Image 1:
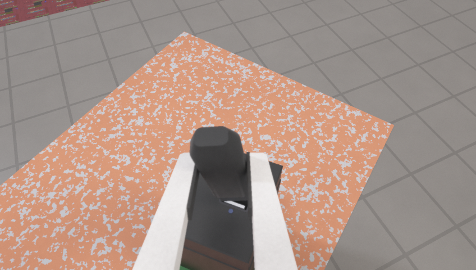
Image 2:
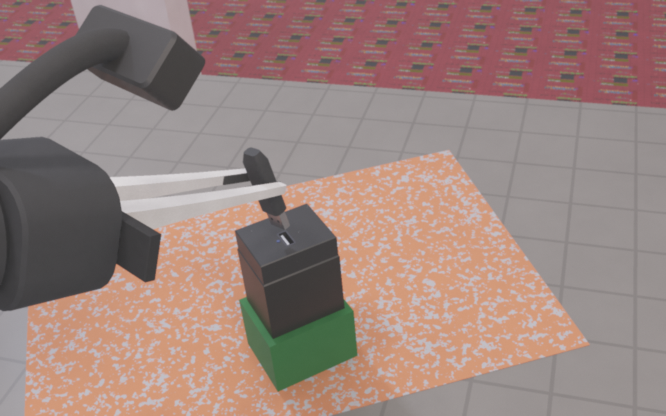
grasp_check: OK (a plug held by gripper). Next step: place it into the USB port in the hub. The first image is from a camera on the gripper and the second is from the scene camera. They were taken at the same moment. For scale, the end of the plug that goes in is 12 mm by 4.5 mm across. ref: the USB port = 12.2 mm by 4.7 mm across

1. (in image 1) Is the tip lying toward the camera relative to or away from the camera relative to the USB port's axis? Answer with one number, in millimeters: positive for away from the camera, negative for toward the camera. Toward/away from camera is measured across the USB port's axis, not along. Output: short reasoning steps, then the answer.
Image 1: tip at (235, 195), USB port at (235, 201)
Image 2: tip at (280, 225), USB port at (286, 238)
Let g be the gap along the axis, d the offset away from image 1's camera, and s the offset to the right in image 1
s ≈ 0.2 mm
In image 1 it looks 2.2 mm out along the axis: 0.41 g + 0.91 d = 2.2
In image 2 it looks 8.1 mm out along the axis: 0.78 g + 0.42 d - 0.47 s = 8.1
Solving: g = 12.2 mm, d = -3.1 mm
Final answer: -3.1
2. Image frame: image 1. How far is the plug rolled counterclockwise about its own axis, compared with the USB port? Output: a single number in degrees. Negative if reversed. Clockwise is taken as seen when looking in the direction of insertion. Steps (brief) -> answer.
Across its tip, its midline runs from (221, 196) to (249, 195)
Matched to the USB port, that would run from (222, 191) to (249, 200)
So it's rolled about 21° counterclockwise
Final answer: 21
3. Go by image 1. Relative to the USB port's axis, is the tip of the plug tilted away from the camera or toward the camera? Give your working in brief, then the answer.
Tip at (235, 195)
50 mm back along its center line: (213, 141)
If it were straight, that would be at (234, 121)
The difference has a component of 18.1 px toward the camera
At about 2.81 px/mm, that's 18.1 / 2.81 = 6.4 mm
Its tail end leans asin(6.4 / 50) = 7° that way, so its tip points away from the camera
Final answer: away
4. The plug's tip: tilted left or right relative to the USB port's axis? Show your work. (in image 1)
Tip at (235, 195)
50 mm back along its center line: (213, 141)
If it were straight, that would be at (234, 121)
The difference has a component of 21.2 px left
At about 3.48 px/mm, that's 21.2 / 3.48 = 6.1 mm
Its tail end leans asin(6.1 / 50) = 7° that way, so its tip points right
Final answer: right
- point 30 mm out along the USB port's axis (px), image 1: (234, 167)
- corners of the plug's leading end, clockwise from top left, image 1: (221, 191), (249, 189), (250, 200), (221, 201)
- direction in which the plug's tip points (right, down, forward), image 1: [0.12, 0.47, 0.88]
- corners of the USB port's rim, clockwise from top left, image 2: (278, 234), (285, 231), (294, 242), (287, 245)
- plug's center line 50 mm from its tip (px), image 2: (253, 156)
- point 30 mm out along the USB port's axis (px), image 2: (280, 197)
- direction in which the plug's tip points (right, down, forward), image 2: [0.25, 0.75, 0.61]
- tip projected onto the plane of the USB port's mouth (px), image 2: (283, 241)
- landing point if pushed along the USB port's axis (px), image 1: (235, 207)
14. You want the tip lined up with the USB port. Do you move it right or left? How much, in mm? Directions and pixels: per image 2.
right, 2.1 mm
